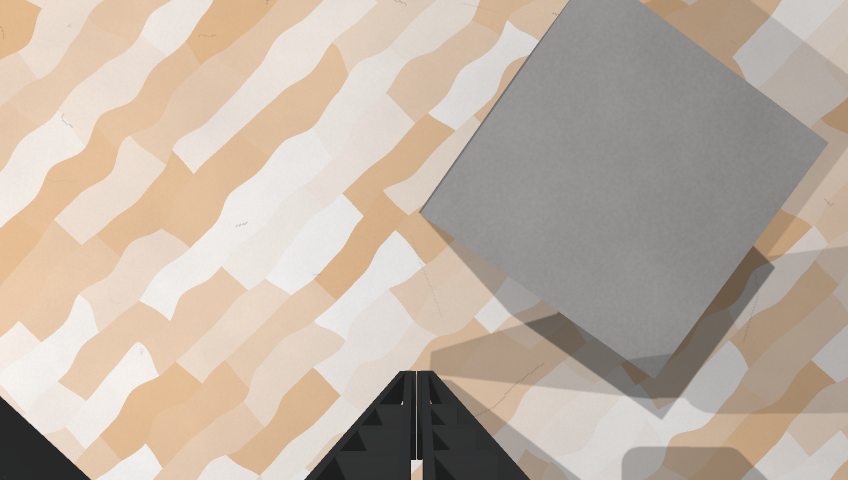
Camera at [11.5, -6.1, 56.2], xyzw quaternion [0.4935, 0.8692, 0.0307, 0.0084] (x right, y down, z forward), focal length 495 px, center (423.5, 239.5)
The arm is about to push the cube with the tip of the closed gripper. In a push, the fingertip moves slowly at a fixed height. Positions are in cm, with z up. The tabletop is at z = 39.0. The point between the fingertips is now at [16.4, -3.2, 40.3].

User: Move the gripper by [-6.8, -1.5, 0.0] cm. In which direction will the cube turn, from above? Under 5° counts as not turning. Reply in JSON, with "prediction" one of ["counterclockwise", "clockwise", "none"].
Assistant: {"prediction": "clockwise"}

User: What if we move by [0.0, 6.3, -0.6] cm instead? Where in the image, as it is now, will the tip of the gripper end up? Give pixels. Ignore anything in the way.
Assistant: [573, 467]

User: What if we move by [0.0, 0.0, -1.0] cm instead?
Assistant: [416, 371]

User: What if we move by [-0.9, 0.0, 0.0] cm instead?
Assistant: [431, 357]

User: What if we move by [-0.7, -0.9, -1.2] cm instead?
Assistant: [403, 340]
